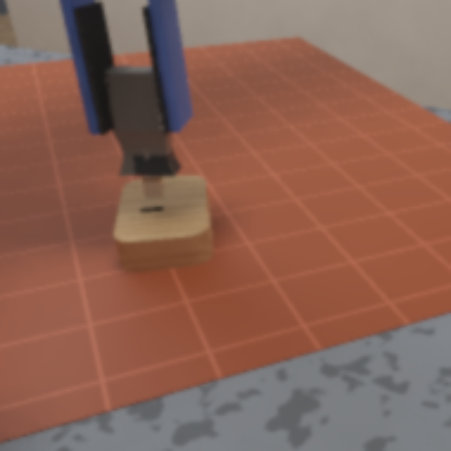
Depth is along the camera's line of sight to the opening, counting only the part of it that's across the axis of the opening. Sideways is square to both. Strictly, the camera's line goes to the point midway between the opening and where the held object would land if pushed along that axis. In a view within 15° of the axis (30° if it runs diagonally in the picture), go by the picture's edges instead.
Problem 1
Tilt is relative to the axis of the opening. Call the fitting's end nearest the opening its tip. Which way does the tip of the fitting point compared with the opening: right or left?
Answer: Left
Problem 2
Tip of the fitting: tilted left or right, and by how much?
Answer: Left by 2.4°
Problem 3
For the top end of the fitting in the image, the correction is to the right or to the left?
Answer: left
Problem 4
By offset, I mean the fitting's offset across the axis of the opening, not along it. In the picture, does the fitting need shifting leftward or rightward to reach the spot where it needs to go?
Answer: It needs shifting leftward.
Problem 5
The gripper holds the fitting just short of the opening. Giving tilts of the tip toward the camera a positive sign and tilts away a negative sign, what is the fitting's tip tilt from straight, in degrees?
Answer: +4.3°
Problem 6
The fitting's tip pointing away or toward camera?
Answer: toward
